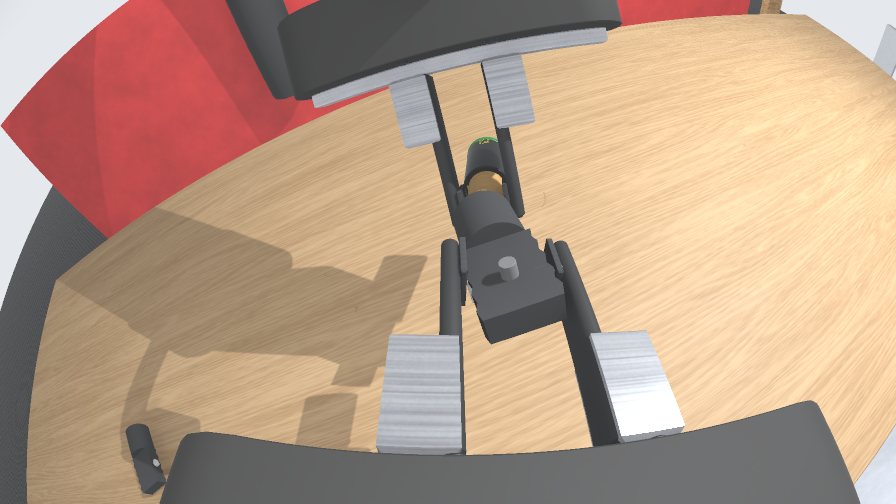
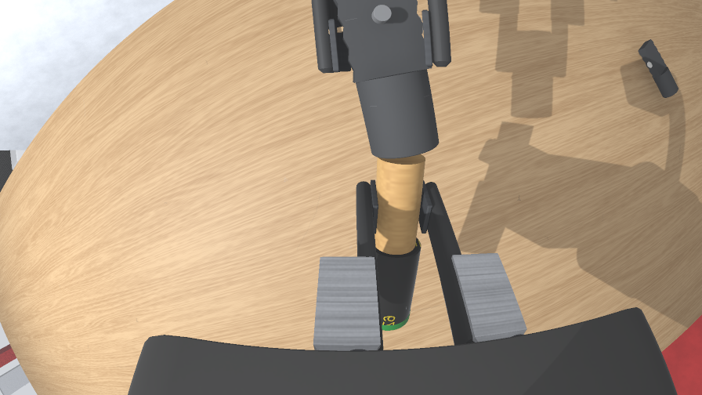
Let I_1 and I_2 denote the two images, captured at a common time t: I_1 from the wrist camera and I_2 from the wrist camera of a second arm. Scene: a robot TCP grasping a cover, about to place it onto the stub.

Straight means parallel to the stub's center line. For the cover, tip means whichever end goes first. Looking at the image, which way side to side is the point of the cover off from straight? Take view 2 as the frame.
Right

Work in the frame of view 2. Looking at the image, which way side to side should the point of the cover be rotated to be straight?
Left

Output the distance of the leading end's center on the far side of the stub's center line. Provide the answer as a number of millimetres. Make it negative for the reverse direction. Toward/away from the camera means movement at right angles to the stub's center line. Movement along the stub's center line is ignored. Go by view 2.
-9

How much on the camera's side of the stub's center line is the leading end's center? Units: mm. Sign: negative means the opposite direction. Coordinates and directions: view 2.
9
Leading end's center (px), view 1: [482, 217]
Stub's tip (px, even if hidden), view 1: [486, 228]
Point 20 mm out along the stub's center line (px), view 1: [485, 258]
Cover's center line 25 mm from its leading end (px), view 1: [499, 254]
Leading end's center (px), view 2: [405, 147]
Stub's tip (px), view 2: [401, 156]
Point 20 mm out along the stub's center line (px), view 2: [404, 101]
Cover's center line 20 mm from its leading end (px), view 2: [393, 86]
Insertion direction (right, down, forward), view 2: [0.00, 0.89, 0.46]
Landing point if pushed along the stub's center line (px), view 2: [404, 164]
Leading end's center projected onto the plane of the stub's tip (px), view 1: [482, 209]
